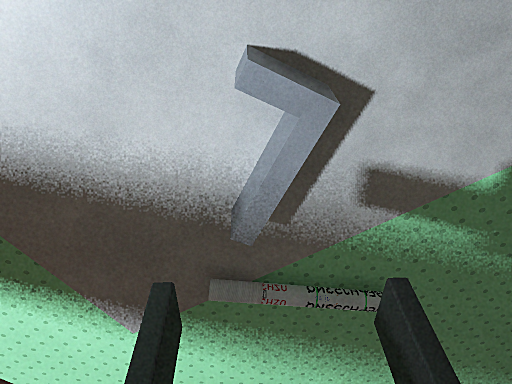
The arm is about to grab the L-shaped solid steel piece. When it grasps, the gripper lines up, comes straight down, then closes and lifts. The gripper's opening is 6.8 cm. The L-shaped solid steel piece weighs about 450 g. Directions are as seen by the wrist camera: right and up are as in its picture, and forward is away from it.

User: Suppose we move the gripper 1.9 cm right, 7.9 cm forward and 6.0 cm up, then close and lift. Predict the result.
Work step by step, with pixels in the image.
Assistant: Open fingertips: [243, 153] and [363, 151]
Their height above the table: 1.4 cm
Way in: clear.
The fingers overlap it by 1.6 cm from their tips.
Width at the pads: 1.9 cm
Once gripped, the pads press on it head-on.
Weight: about 450 g
Center of mass: [275, 146], 0.6 cm horizontally from the middle of where it's gripped
The pads can hold that.
Answer: It's held firmly, and lifts cleanly.
